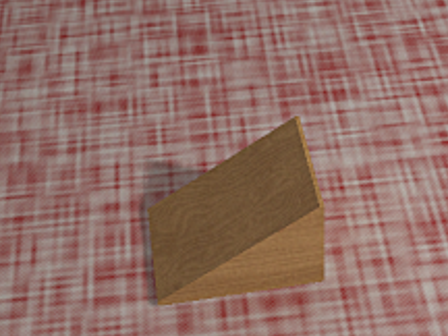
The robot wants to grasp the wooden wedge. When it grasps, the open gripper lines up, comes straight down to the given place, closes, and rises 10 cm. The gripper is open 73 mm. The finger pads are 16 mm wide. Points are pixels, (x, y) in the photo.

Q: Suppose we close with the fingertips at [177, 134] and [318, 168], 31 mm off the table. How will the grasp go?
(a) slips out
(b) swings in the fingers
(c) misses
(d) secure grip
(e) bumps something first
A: a
